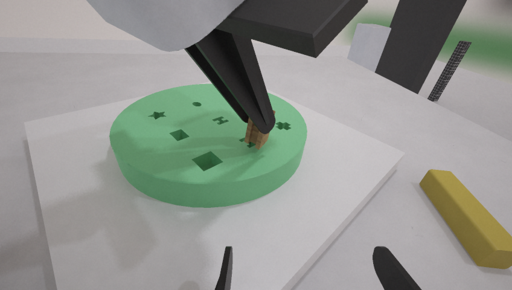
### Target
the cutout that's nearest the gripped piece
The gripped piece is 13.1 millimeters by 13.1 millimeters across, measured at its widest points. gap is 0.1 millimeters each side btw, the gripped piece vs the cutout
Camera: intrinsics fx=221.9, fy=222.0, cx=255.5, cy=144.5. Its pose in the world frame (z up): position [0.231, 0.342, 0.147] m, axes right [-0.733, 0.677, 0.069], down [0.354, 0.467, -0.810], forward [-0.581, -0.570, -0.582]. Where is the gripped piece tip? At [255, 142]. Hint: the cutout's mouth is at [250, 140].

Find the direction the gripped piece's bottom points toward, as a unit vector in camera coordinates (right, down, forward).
[-0.17, 0.72, 0.67]
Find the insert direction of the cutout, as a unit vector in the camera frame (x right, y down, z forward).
[-0.07, 0.81, 0.58]
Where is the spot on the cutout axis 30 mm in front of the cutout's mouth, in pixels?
[252, 107]
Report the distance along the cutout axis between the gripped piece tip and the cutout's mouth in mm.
4.3 mm
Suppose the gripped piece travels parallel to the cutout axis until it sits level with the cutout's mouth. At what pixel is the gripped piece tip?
[255, 146]
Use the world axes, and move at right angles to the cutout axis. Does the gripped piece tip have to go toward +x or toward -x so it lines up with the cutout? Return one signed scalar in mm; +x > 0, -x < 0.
-1.9
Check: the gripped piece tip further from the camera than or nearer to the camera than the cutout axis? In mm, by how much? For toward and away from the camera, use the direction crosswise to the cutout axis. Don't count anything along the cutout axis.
7.1 mm nearer
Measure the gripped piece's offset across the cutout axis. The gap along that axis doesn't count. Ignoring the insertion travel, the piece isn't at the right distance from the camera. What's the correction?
Move it farther from the camera.
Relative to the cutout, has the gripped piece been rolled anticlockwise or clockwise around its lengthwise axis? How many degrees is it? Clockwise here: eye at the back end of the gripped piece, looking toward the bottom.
18 degrees anticlockwise
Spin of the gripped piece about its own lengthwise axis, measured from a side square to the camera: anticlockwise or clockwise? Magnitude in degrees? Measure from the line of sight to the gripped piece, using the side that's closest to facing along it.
22 degrees clockwise
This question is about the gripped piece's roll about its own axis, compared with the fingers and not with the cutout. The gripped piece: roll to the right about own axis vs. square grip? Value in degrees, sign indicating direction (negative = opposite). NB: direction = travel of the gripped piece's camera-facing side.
18
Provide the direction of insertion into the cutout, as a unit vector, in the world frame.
[0.00, 0.00, -1.00]
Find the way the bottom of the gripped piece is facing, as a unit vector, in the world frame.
[-0.01, -0.16, -0.99]
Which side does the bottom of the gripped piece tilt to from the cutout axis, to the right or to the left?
Left
